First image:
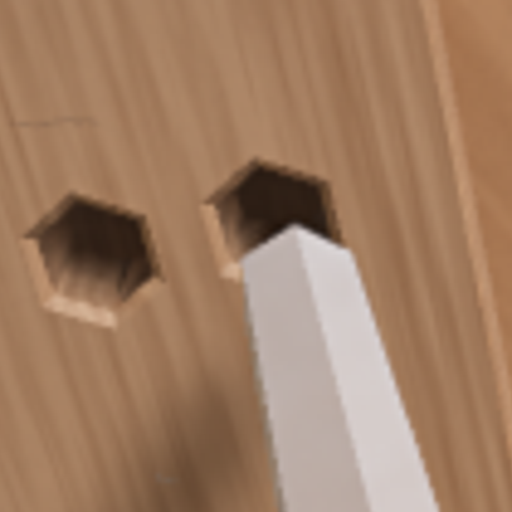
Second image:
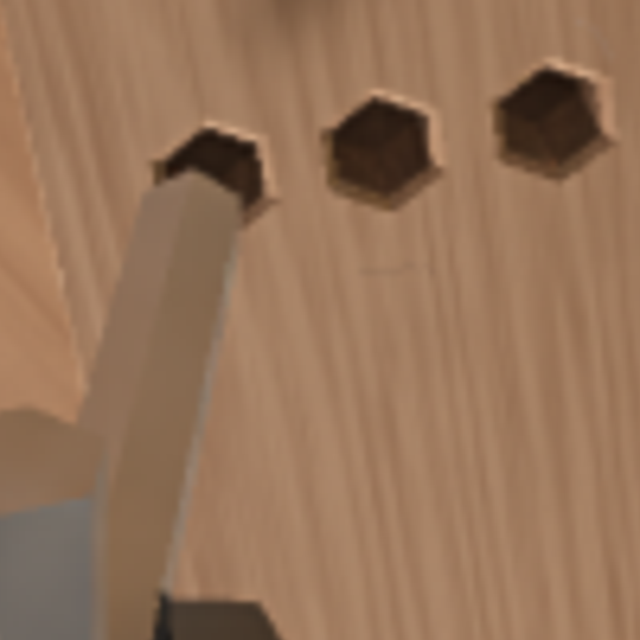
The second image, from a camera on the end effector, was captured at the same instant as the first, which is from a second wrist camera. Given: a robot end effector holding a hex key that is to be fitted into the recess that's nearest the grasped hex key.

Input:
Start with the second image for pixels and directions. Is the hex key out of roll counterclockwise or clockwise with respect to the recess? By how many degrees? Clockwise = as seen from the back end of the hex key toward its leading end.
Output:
11° clockwise
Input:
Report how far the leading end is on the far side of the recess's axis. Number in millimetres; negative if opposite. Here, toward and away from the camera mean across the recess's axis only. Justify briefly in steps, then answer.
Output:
The second image: leading end at [192, 217], recess at [215, 181]
The first image: leading end at [296, 283], recess at [273, 228]
Let g be the gap along the axis, d the offset away from the second image's camera, and s the offset to the right in the second image
s ≈ -2.3 mm
In the second image it looks 2.8 mm out along the axis: 0.4 g + 0.91 d + 0.01 s = 2.8
In the first image it looks 3.6 mm out along the axis: 0.38 g - 0.86 d + 0.34 s = 3.6
Solving: g = 9.3 mm, d = -1.0 mm
Answer: -1.0
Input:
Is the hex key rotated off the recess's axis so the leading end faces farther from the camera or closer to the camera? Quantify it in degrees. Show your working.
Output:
If it were straight, the hex key would be seen about 25° from end-on
It's seen about 27° from end-on
Its back end leans 27 - 25 = 2° farther from the camera, so its leading end points closer to the camera
Answer: 2° closer
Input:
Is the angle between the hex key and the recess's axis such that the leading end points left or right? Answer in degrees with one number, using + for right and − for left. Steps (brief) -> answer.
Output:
Leading end at [192, 217]
50 mm back along its center line: [108, 563]
If it were straight, that would be at [230, 541]
The difference has a component of 124.0 px left
At about 15.53 px/mm, that's 124.0 / 15.53 = 8.0 mm
Its back end leans asin(8.0 / 50) = 9° that way, so its leading end points right
Answer: +9
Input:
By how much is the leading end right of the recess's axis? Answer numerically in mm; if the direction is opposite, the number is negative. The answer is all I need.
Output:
-2.3
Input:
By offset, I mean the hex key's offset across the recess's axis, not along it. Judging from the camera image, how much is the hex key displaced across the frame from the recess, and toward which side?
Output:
2.3 mm toward the left
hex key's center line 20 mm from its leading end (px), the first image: [324, 392]
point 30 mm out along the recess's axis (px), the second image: [237, 339]
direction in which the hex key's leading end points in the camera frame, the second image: [0.16, -0.43, 0.89]
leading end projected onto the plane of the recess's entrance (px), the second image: [187, 174]
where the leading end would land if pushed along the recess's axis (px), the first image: [304, 236]
